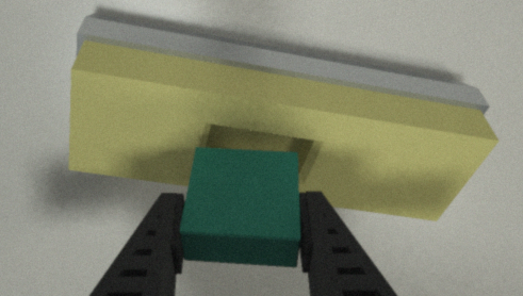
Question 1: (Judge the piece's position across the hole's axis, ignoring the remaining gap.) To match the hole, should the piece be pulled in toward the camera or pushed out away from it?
Pushed out
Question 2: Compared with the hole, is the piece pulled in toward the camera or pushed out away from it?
Pulled in
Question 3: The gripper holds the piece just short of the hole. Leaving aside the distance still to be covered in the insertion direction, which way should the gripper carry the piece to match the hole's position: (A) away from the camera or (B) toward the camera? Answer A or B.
A
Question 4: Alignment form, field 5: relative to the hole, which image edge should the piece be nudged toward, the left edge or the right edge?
Right edge
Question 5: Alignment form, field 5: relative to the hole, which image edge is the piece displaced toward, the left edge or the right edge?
Left edge
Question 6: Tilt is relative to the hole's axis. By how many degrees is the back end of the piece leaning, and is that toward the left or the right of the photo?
5°, toward the left.
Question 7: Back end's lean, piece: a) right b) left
b
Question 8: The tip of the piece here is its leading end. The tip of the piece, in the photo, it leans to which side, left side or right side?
right
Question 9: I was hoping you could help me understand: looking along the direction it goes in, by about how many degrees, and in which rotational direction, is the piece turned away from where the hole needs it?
13° counterclockwise
